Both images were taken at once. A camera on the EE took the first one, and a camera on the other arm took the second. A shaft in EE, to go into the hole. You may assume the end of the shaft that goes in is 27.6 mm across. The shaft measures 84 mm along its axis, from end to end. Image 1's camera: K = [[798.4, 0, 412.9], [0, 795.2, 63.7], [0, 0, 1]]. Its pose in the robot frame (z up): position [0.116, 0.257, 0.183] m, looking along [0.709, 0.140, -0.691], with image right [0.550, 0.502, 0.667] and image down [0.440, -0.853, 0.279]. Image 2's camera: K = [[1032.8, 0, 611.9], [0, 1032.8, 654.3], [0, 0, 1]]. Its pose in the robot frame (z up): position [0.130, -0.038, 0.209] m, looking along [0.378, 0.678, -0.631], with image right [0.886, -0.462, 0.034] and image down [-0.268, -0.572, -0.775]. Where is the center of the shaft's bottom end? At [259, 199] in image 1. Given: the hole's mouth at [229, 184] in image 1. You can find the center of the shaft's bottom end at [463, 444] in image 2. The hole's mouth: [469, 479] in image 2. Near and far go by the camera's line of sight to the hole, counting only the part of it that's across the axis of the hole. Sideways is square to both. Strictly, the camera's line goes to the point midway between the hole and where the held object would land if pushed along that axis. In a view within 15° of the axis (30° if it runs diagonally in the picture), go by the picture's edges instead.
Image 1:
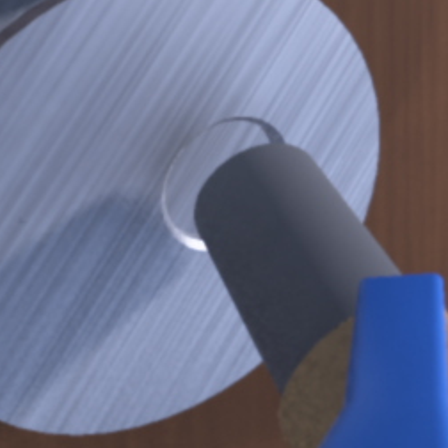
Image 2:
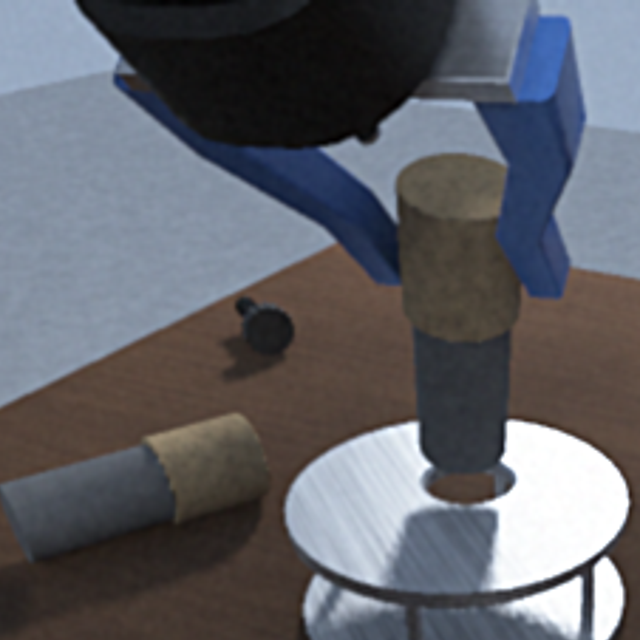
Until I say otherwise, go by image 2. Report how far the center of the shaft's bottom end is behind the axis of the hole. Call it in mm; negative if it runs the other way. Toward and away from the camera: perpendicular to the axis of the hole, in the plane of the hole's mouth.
+1.0
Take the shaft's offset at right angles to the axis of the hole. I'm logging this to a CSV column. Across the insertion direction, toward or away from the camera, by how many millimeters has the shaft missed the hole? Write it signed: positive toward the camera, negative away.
-1.0
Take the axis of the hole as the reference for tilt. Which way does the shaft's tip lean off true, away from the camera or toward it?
Away
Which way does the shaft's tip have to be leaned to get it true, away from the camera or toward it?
Toward
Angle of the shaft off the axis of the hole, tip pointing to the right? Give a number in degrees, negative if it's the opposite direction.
-2
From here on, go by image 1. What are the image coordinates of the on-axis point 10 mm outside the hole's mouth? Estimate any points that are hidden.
[253, 202]
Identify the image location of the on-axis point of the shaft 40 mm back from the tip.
[344, 334]
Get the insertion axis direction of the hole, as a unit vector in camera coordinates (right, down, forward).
[-0.67, -0.28, 0.69]
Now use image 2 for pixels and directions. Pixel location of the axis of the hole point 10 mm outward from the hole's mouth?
[467, 451]
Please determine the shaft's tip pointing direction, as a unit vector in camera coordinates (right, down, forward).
[-0.11, 0.60, 0.79]
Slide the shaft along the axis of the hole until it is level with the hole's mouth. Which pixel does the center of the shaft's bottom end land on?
[465, 478]
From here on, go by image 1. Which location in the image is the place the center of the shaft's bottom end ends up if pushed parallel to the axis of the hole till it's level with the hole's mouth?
[230, 177]
